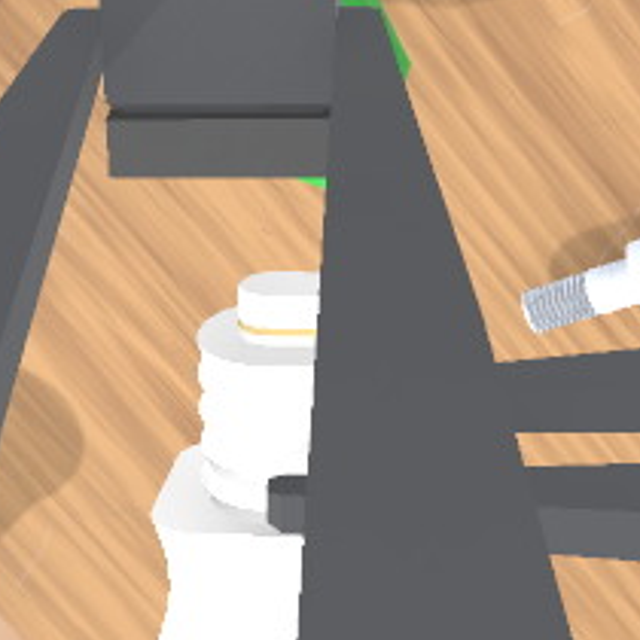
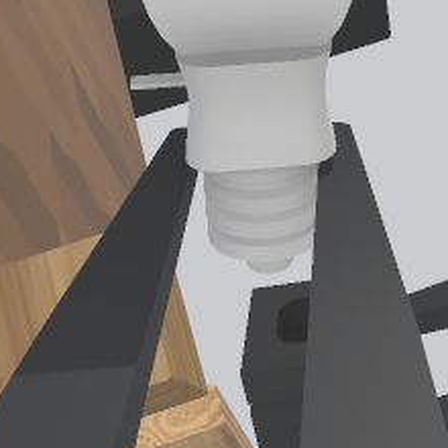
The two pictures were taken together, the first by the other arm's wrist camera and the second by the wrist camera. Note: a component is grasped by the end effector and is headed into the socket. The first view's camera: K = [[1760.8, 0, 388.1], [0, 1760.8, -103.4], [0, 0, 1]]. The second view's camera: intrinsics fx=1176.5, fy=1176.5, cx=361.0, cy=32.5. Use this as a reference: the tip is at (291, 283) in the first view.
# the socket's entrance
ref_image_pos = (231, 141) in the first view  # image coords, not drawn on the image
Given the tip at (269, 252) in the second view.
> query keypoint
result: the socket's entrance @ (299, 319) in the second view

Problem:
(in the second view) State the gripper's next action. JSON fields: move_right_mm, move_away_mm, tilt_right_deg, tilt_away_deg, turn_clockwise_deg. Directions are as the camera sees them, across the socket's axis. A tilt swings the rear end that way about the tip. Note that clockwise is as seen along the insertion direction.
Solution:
{"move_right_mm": 2.3, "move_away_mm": 5.4, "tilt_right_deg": -7, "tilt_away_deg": 2, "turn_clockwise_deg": 6}
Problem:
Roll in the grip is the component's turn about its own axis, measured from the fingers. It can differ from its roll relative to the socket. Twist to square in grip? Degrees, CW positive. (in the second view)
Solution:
+6°
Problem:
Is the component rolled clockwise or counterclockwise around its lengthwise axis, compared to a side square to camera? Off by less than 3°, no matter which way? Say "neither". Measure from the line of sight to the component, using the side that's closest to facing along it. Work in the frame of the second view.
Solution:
neither
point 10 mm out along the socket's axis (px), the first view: (233, 230)
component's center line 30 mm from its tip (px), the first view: (299, 548)
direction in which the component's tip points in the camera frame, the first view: [-0.02, -0.99, -0.16]
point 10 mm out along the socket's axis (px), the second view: (288, 268)
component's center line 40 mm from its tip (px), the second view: (251, 7)
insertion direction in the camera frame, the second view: [0.16, 0.91, 0.38]
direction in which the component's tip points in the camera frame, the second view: [0.03, 0.92, 0.40]
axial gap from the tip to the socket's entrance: 16.9 mm
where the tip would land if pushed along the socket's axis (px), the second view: (290, 343)
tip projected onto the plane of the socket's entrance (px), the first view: (288, 136)
